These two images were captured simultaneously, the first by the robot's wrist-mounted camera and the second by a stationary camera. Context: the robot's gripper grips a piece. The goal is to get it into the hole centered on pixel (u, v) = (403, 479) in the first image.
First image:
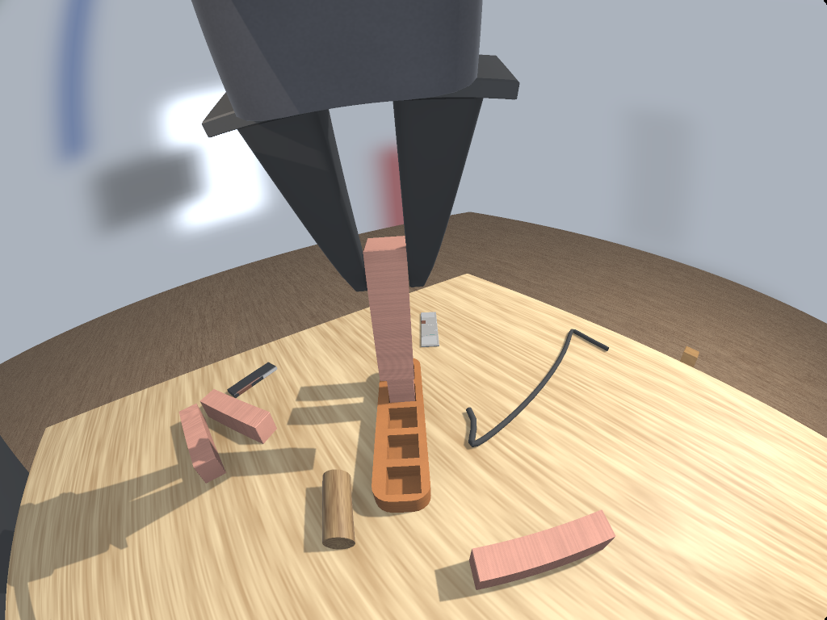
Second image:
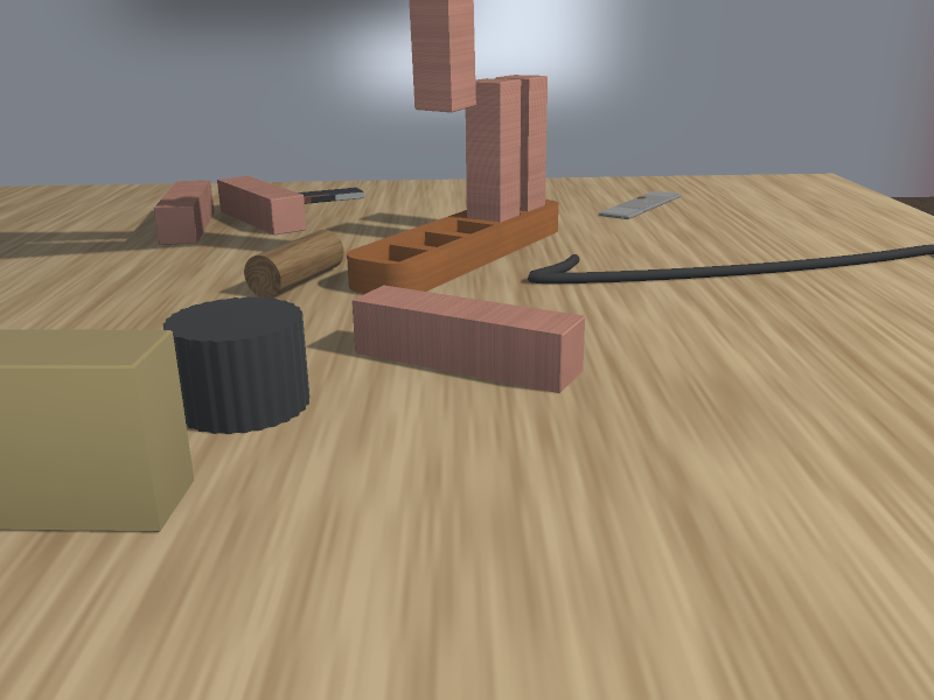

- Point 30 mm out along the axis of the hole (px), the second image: [390, 184]
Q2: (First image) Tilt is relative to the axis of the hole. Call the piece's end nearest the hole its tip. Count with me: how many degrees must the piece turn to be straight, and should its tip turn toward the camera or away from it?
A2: 3.6 degrees, toward the camera.
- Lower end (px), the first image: [397, 369]
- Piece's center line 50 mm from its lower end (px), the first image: [390, 296]
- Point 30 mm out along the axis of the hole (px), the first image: [398, 451]
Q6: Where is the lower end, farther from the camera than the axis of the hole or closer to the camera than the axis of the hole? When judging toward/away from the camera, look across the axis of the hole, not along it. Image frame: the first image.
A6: Farther
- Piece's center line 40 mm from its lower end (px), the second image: [442, 13]
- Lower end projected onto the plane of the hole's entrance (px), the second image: [448, 234]
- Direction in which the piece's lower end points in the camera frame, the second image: [0.03, 0.91, 0.42]
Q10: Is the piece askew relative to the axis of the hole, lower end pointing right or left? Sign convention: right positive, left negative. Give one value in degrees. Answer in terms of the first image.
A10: -0.8
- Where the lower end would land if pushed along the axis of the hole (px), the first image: [405, 433]
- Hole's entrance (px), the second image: [393, 252]
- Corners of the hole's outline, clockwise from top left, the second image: [358, 255], [389, 244], [428, 250], [399, 262]
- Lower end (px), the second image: [445, 107]
